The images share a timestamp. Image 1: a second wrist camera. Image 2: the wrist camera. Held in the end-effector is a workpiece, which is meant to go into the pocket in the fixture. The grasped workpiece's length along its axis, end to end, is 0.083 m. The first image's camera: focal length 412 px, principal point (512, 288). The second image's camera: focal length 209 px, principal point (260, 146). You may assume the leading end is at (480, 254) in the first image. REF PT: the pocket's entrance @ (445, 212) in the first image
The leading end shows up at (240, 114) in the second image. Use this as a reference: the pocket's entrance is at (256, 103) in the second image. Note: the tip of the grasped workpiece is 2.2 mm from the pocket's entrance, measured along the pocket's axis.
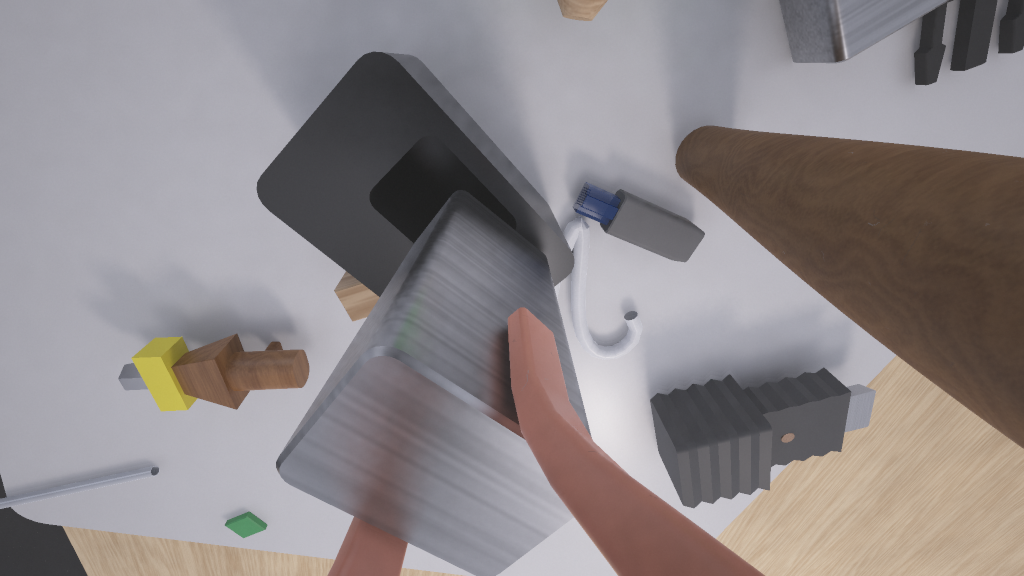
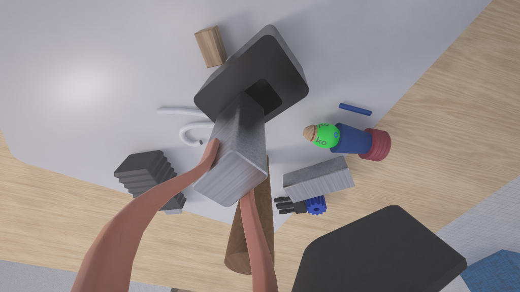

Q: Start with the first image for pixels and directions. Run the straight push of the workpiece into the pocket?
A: No. Swing the workpiece's back end 4° right and 3° farther from the camera, pivoting on its leading end. Roll it 8° clockwise, as seen from its back end. Shift the workpiece 11.7 mm left and 11.4 mm closer to the camera. Then guide it straight in.
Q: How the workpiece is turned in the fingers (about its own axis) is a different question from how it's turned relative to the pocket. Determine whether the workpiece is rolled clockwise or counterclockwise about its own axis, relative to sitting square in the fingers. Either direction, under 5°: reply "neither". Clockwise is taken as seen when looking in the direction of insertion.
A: Counterclockwise
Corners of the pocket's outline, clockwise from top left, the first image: (429, 128), (522, 225), (457, 282), (362, 198)
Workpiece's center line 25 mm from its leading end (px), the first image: (475, 288)
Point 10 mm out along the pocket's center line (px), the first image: (442, 224)
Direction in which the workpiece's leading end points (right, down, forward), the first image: [-0.01, -0.42, 0.91]
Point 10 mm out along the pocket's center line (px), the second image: (255, 108)
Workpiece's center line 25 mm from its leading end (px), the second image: (237, 128)
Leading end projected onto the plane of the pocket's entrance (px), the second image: (240, 112)
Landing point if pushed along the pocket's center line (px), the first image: (480, 251)
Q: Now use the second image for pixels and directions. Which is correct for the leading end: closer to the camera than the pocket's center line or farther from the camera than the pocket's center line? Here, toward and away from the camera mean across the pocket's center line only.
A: Farther
